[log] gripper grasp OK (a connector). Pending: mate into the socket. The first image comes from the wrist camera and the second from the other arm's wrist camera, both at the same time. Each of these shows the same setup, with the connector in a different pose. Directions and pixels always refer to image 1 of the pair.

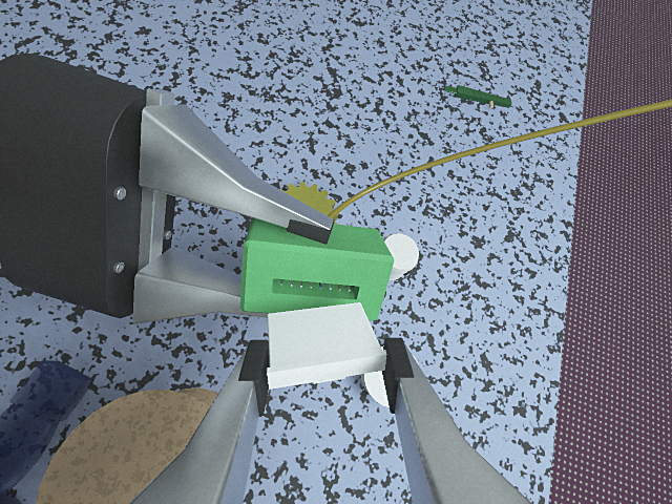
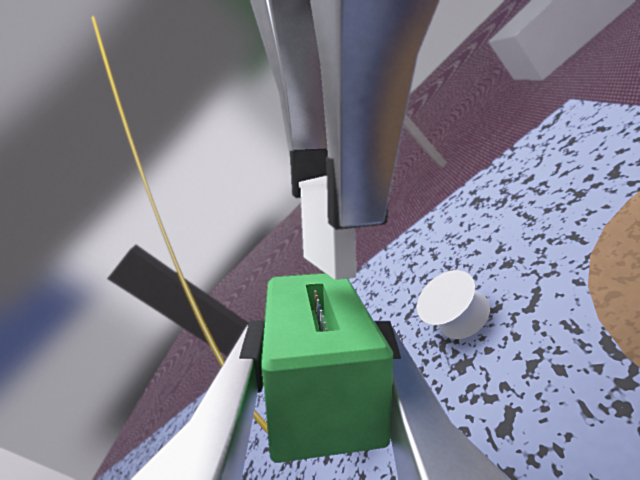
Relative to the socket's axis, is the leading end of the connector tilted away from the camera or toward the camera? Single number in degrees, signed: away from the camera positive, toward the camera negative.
-1

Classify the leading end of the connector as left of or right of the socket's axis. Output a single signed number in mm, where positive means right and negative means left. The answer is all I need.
-1

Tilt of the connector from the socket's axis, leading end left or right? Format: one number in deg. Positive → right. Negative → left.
-6

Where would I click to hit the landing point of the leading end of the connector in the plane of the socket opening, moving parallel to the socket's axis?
(313,294)

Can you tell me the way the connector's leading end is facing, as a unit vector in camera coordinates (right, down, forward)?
[-0.21, -0.46, 0.86]

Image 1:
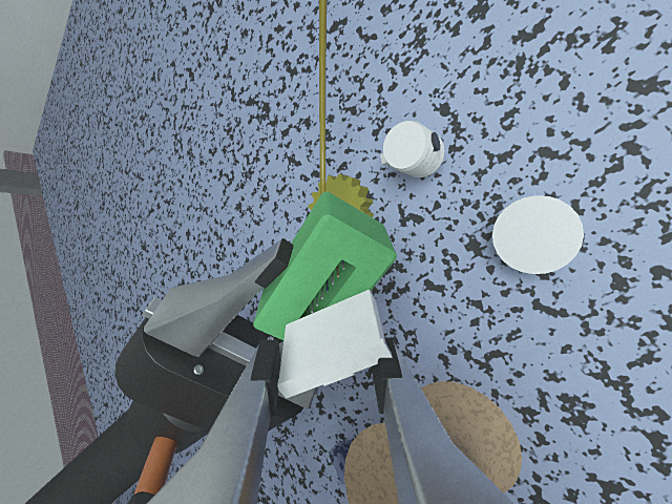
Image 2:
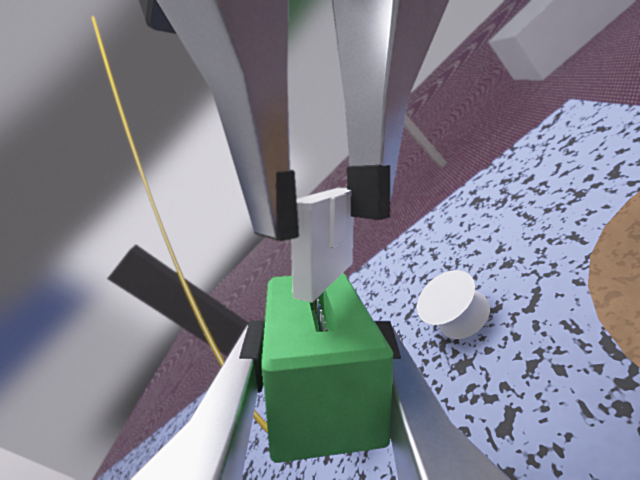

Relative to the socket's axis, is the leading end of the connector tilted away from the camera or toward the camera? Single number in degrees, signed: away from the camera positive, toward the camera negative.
-2

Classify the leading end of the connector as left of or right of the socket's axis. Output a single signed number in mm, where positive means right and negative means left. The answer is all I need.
2

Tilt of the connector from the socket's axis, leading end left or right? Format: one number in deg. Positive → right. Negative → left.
0

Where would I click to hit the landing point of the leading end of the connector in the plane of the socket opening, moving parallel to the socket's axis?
(329,299)

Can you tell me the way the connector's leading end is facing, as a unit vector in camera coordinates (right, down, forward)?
[-0.05, -0.48, 0.87]

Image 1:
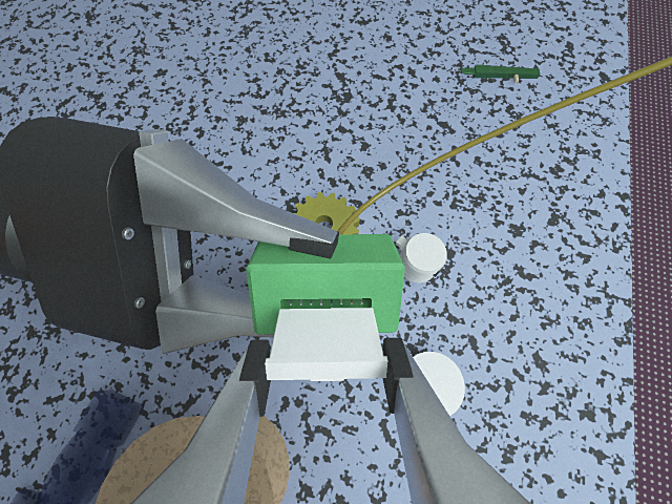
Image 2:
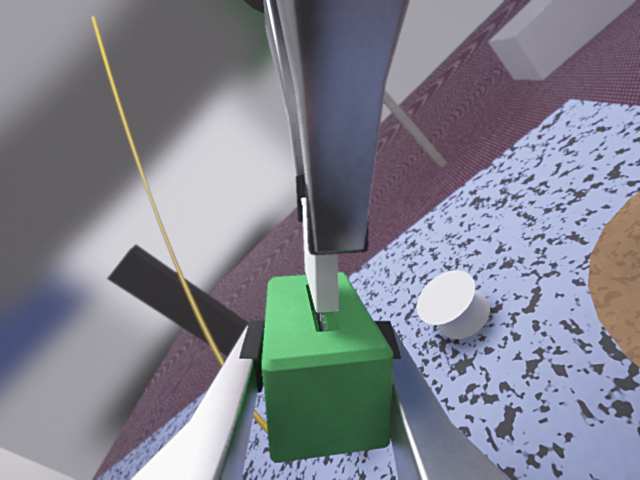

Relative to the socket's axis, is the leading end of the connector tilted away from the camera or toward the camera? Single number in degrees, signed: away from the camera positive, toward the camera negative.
0

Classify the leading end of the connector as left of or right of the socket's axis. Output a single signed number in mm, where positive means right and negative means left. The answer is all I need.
0

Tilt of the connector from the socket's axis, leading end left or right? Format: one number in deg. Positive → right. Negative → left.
0

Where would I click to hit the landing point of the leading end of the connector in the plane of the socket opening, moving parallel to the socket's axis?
(326,306)

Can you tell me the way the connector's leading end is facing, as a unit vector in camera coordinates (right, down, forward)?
[-0.03, -0.44, 0.90]

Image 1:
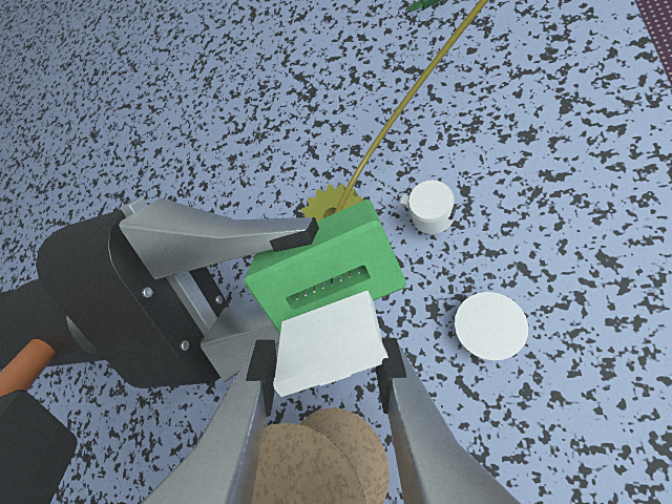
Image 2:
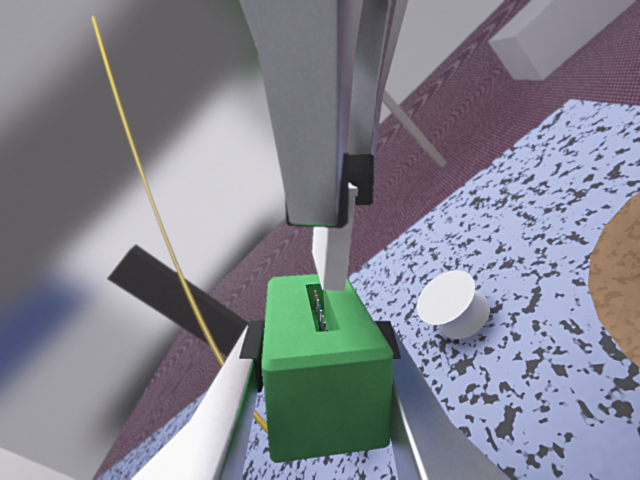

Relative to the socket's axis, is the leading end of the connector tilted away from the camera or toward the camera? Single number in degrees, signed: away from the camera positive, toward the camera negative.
-6

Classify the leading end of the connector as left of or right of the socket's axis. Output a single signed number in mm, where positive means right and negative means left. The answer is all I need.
0

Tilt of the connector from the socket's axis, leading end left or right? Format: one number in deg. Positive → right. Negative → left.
-1

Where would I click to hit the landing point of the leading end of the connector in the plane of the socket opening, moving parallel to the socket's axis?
(326,293)

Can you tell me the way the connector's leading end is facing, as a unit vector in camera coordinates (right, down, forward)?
[-0.05, -0.52, 0.86]
